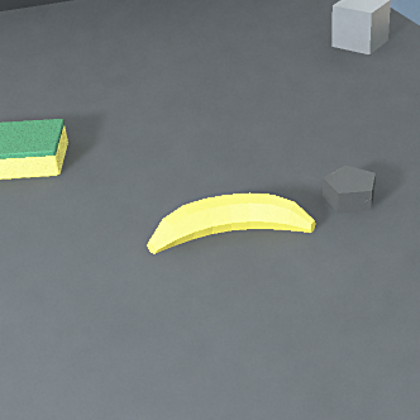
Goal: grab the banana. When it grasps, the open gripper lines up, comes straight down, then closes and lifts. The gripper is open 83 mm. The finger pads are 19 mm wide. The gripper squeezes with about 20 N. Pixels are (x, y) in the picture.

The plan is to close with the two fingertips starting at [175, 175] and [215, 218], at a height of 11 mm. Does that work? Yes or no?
No
